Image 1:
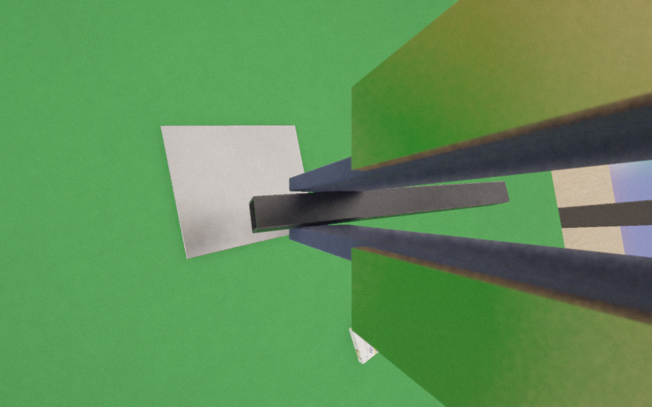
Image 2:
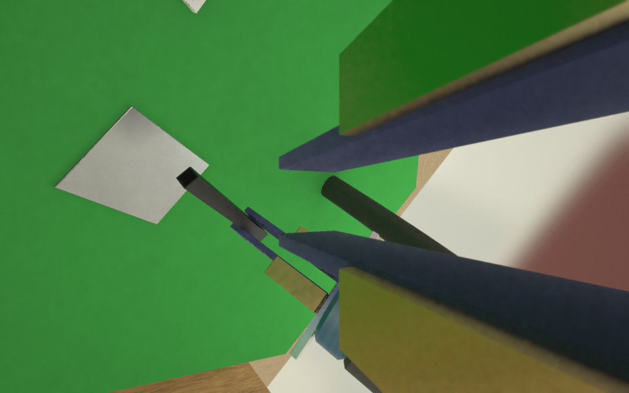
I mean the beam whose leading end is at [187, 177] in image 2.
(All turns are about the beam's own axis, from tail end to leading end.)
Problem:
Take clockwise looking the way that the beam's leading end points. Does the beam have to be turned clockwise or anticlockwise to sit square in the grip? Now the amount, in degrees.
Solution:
Clockwise, 11.2 deg
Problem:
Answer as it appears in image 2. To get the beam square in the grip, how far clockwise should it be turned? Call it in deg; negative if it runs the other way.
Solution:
-11.2
